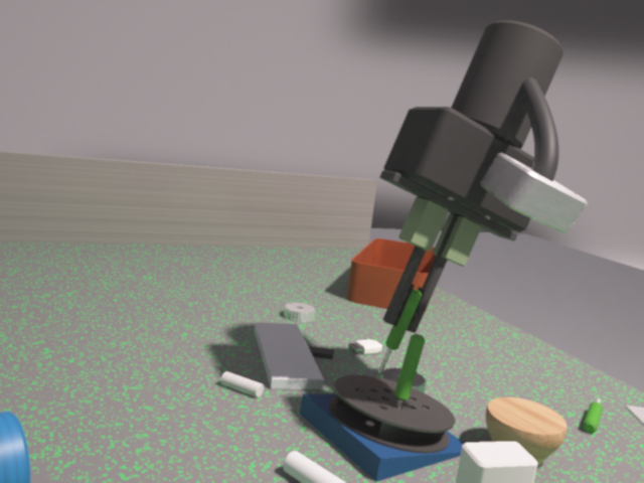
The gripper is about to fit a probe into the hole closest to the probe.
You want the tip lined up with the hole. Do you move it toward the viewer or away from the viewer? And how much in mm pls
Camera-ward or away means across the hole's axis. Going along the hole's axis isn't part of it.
Hard to tell from this view: somewhere between 4.0 mm toward and 7.0 mm away. I'd look again from closer, or from another side.
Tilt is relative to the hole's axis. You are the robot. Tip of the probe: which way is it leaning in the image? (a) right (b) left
b
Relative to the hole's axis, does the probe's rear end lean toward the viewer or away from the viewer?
Away
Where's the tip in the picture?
[378, 374]
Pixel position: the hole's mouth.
[373, 390]
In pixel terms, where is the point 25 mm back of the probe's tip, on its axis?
[392, 343]
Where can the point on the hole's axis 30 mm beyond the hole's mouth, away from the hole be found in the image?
[384, 351]
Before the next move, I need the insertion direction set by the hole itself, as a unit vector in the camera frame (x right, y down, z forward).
[-0.26, 0.96, 0.10]
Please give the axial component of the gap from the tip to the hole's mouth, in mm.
12.2 mm
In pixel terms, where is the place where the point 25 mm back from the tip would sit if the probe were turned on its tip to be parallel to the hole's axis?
[388, 342]
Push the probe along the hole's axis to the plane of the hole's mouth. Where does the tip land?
[374, 390]
